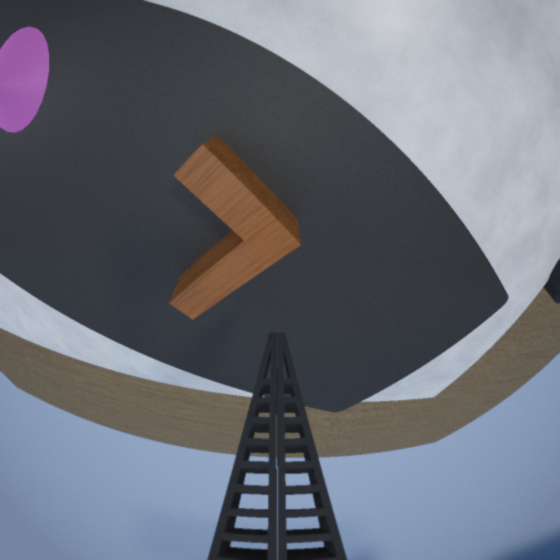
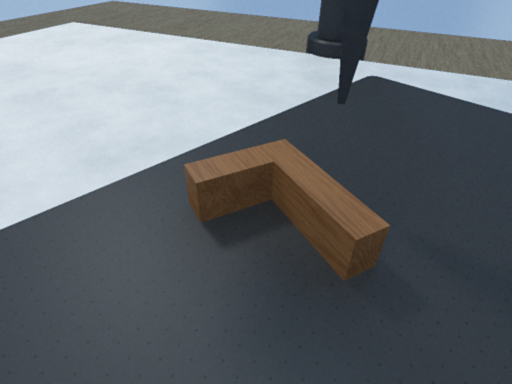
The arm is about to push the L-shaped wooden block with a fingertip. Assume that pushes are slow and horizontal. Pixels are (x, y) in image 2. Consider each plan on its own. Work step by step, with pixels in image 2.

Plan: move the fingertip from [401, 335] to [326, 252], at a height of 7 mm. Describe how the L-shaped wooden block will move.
Center of mass: [281, 193]
Looking along the push, its line passes 1 mm right of the center of mass.
That leaves almost no lever to turn it.
Answer: It slides along with almost no turn.

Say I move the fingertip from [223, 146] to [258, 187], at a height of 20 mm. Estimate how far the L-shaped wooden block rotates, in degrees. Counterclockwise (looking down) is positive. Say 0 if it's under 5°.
Center of mass: [281, 193]
Looking along the push, its line passes 12 mm right of the center of mass.
Pushing on the right turns it counterclockwise.
Answer: 16

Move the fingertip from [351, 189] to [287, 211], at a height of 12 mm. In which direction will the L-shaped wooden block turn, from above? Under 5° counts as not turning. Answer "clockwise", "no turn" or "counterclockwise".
Center of mass: [281, 193]
Looking along the push, its line passes 13 mm left of the center of mass.
Pushing on the left turns it clockwise.
Answer: clockwise

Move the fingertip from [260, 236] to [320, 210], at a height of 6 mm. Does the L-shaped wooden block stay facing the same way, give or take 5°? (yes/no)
Center of mass: [281, 193]
Looking along the push, its line passes 16 mm right of the center of mass.
Pushing on the right turns it counterclockwise.
Answer: no

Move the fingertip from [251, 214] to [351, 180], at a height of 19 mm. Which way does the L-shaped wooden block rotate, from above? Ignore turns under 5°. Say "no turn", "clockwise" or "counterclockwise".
Center of mass: [281, 193]
Looking along the push, its line passes 12 mm right of the center of mass.
Pushing on the right turns it counterclockwise.
Answer: counterclockwise

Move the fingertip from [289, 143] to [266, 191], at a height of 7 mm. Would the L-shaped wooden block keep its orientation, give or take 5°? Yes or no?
Center of mass: [281, 193]
Looking along the push, its line passes 12 mm right of the center of mass.
Pushing on the right turns it counterclockwise.
Answer: No
